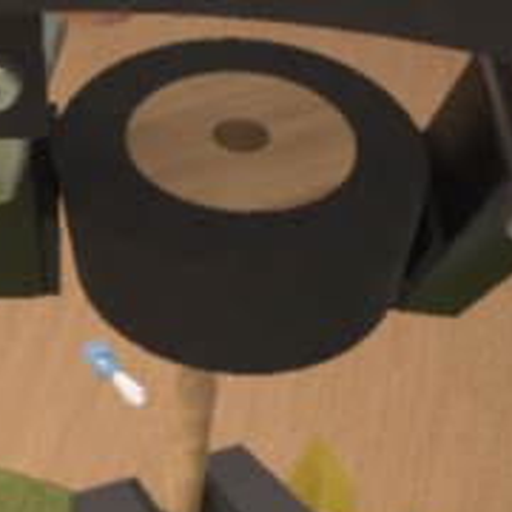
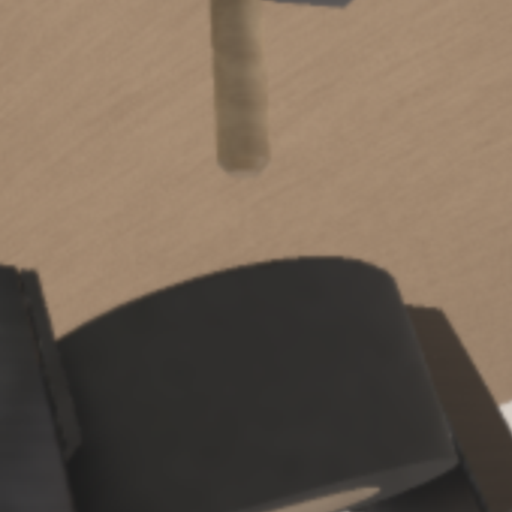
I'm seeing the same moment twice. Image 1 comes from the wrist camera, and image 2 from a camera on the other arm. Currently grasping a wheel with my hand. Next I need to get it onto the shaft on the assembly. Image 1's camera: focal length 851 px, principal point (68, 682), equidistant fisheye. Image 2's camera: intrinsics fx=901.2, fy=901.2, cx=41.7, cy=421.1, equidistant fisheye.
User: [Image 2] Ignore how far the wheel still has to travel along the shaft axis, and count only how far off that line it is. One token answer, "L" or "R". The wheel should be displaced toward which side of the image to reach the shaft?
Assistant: R

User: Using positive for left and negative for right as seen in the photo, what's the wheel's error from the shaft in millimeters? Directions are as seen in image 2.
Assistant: +4 mm

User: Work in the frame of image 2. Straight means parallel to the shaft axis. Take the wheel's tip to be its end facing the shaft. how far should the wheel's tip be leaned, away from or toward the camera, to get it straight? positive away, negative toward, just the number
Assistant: -12°

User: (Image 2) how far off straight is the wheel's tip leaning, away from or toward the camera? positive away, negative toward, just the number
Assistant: +12°

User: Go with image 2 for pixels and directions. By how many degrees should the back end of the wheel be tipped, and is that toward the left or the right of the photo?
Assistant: 17°, toward the left.

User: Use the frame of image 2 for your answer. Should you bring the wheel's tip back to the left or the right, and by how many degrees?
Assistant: The right, 17°

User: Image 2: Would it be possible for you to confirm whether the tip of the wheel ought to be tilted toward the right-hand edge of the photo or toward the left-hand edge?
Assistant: It ought to be tilted toward the right-hand edge.
